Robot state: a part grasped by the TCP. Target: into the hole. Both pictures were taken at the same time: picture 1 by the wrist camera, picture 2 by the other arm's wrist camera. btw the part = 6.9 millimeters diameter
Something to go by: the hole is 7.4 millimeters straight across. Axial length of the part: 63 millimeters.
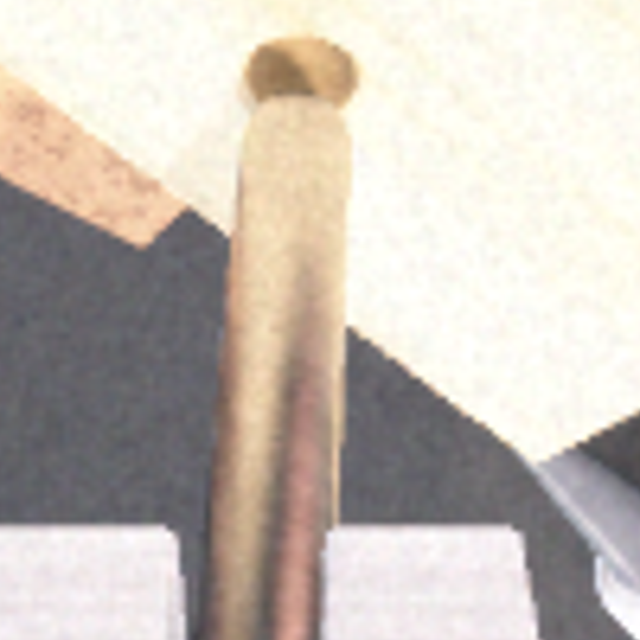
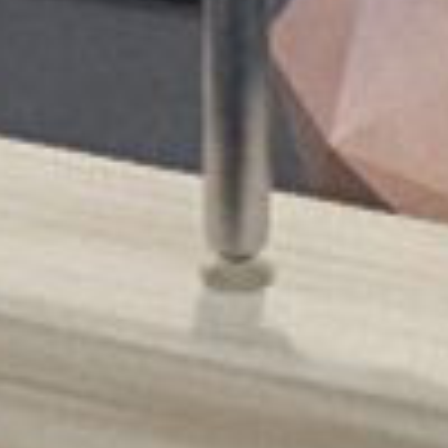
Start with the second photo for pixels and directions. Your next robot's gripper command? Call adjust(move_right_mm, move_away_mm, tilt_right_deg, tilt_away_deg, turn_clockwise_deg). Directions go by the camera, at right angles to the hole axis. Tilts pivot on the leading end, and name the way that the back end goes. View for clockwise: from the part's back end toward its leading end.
adjust(0.0, 0.0, 0, -1, 0)
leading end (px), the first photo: (299, 106)
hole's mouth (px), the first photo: (301, 84)
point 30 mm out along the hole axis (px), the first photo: (264, 531)
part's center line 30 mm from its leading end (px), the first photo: (268, 556)
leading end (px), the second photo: (237, 259)
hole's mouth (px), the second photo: (237, 274)
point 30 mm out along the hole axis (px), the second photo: (237, 15)
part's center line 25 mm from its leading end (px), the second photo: (237, 41)
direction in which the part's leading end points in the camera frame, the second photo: [-0.02, 0.88, 0.47]
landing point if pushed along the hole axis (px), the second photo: (237, 274)
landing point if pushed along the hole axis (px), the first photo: (300, 84)
